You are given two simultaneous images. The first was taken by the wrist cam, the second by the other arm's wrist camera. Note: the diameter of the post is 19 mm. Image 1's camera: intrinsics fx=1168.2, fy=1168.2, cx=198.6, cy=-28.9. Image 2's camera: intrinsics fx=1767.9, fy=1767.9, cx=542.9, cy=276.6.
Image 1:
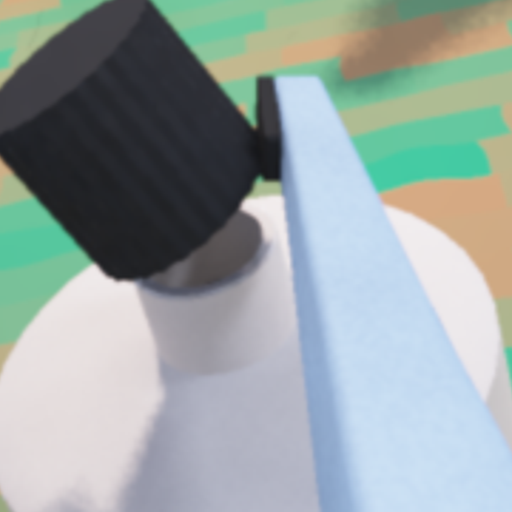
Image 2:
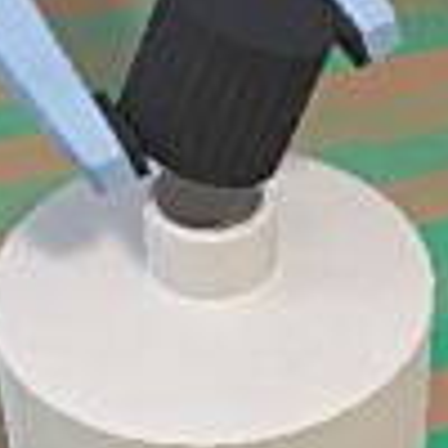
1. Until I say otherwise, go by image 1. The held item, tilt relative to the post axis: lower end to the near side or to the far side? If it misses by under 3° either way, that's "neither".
near side

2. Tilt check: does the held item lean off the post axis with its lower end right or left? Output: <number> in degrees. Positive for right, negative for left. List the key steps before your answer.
Lower end at (182, 203)
20 mm back along its center line: (77, 79)
If it were straight, that would be at (135, 57)
The difference has a component of 62.8 px left
At about 8.91 px/mm, that's 62.8 / 8.91 = 7.0 mm
Its rear end leans asin(7.0 / 20) = 20° that way, so its lower end points right
=> 20

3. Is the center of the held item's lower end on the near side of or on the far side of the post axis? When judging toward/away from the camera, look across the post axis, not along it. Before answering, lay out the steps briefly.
Image 1: lower end at (182, 203), post at (202, 245)
Image 2: lower end at (199, 135), post at (209, 196)
Let g be the gap along the axis, d the offset away from image 1's camera, and s the offset to the right in image 1
s ≈ -0.7 mm
In image 1 it looks 5.3 mm out along the axis: 0.82 g + 0.57 d = 5.3
In image 2 it looks 8.8 mm out along the axis: 0.77 g - 0.56 d - 0.32 s = 8.8
Solving: g = 8.7 mm, d = -3.3 mm
=> near side

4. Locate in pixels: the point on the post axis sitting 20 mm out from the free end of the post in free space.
(158, 108)

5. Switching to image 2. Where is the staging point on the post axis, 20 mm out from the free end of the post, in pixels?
(203, 84)

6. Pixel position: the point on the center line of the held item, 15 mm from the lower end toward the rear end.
(234, 49)

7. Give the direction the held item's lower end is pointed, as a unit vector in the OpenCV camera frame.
[-0.43, 0.75, 0.50]

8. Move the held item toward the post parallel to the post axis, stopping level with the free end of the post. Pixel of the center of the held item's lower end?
(201, 182)

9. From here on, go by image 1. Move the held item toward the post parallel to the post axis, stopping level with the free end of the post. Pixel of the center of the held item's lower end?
(201, 262)
